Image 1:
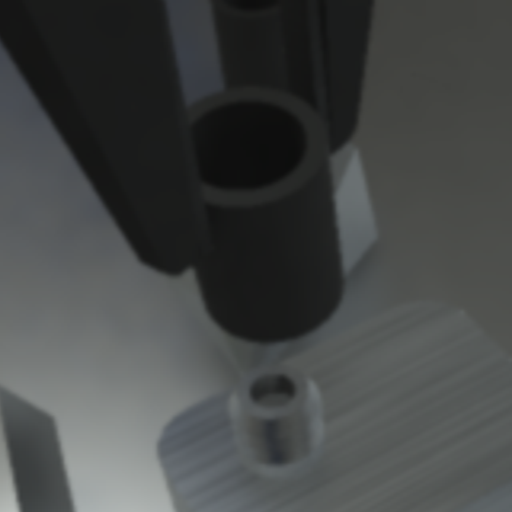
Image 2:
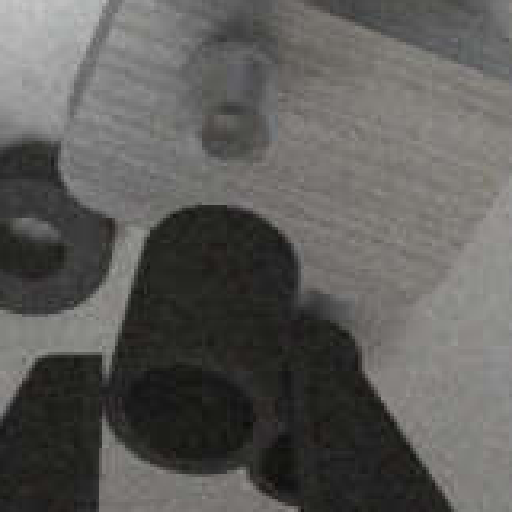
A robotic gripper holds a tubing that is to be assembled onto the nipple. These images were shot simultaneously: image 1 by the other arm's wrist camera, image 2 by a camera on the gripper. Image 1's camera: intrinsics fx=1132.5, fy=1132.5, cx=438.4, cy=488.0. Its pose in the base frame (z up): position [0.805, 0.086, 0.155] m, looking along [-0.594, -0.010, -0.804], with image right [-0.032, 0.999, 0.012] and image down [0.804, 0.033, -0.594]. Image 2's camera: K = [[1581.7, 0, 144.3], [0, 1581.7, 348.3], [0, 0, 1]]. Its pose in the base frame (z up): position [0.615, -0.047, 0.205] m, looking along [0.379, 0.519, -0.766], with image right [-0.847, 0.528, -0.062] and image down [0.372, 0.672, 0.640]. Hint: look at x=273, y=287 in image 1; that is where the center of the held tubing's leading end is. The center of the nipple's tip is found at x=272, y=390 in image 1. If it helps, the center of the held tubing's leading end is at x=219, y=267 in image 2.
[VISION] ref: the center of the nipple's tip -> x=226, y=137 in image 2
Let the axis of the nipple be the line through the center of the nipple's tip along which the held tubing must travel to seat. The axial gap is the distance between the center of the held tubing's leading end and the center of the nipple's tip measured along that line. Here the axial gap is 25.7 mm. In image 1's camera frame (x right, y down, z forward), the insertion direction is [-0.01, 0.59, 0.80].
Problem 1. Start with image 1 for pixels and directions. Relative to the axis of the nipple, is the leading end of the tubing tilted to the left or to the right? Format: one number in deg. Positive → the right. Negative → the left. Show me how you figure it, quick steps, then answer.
Leading end at x=273, y=287
20 mm back along its center line: x=253, y=189
If it were straight, that would be at x=257, y=177
The difference has a component of 6.0 px to the left
At about 7.56 px/mm, that's 6.0 / 7.56 = 0.8 mm
Its rear end leans asin(0.8 / 20) = 2° that way, so its leading end points to the right
Answer: 2
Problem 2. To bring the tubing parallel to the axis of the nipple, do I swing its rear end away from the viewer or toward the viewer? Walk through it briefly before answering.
If it were straight, the tubing would be seen about 47° from end-on
It's seen about 41° from end-on
Its rear end leans 47 - 41 = 6° toward the viewer, so its leading end points away from the viewer
Answer: Away
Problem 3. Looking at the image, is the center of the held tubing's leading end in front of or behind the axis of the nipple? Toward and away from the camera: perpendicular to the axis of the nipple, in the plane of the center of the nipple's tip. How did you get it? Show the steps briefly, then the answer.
Image 1: leading end at x=273, y=287, nipple at x=272, y=390
Image 2: leading end at x=219, y=267, nipple at x=226, y=137
Let g be the gap along the axis, d the offset away from image 1's camera, and s the offset to the right in image 1
s ≈ 2.5 mm
In image 1 it looks 15.1 mm out along the axis: 0.67 g + 0.74 d - 0.01 s = 15.1
In image 2 it looks 16.9 mm out along the axis: 0.53 g - 0.6 d + 0.6 s = 16.9
Solving: g = 25.8 mm, d = -2.9 mm
Answer: In front
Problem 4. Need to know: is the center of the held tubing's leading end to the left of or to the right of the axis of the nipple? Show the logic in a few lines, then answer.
Leading end at x=273, y=287, nipple at x=272, y=390
Gap along the axis ≈ 25.7 mm
Pushed straight on, it lands at x=289, y=401
Its miss has a component of 15.4 px to the right
Scale that way ≈ 6.04 px/mm
Offset = 15.4 / 6.04 = 2.5 mm
Answer: Right
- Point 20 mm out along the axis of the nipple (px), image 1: x=258, y=304
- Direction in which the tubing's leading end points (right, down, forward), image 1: [0.01, 0.50, 0.87]
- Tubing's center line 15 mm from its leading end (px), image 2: x=203, y=342
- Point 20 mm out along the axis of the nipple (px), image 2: x=223, y=218
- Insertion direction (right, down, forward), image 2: [0.06, -0.64, 0.77]
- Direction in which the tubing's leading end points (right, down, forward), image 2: [0.17, -0.67, 0.72]
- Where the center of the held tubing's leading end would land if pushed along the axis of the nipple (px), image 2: x=224, y=160
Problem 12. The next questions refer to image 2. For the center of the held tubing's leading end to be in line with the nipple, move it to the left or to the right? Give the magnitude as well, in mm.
0.2 mm right
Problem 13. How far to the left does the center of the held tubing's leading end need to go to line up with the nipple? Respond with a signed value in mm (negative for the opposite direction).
-0.2
